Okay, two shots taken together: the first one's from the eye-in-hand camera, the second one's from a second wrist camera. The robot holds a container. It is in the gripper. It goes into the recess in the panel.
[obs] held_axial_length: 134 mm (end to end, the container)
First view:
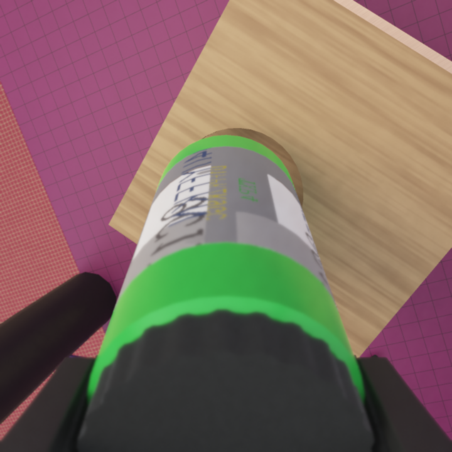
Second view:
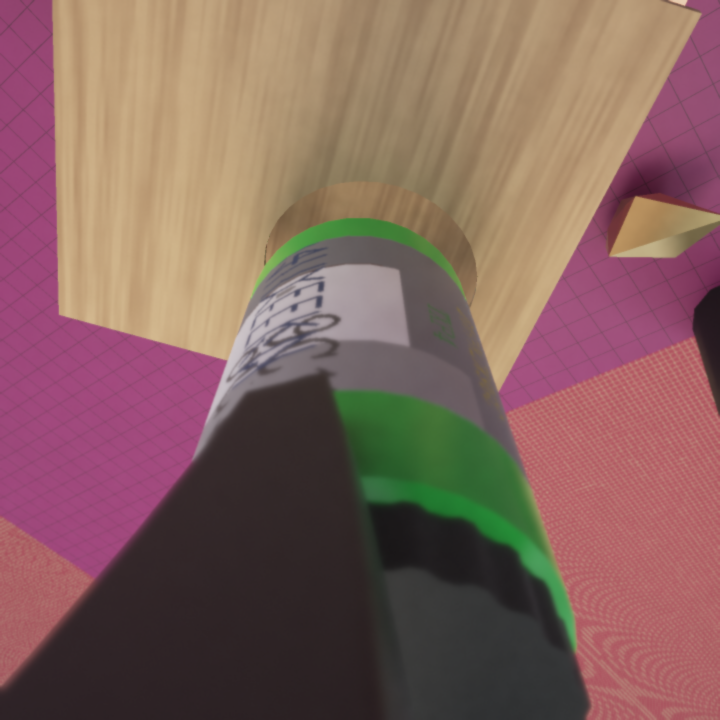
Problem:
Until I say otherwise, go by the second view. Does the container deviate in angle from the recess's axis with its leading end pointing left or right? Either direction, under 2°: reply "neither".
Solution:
left
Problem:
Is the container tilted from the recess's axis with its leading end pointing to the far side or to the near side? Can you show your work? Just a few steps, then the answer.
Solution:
If it were straight, the container would be seen about 40° from end-on
It's seen about 23° from end-on
Its rear end leans 40 - 23 = 17° to the near side, so its leading end points to the far side
=> far side
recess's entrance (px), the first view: (237, 194)
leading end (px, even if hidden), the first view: (226, 200)
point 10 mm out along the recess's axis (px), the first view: (232, 198)
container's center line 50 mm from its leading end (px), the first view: (226, 255)
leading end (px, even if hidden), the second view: (358, 322)
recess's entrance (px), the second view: (369, 277)
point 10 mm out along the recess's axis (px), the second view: (365, 297)
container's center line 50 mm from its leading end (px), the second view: (357, 410)
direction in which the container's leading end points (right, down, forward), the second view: [0.00, -0.43, 0.90]
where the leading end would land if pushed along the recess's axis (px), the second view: (366, 279)
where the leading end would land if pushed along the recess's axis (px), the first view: (235, 193)
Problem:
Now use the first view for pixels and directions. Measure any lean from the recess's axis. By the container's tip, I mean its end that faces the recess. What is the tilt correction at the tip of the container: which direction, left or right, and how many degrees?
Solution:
Right, 13°
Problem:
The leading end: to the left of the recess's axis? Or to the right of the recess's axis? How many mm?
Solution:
left, 0.6 mm
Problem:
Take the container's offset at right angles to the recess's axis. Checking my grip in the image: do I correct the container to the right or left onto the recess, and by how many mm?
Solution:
Right, 0.6 mm
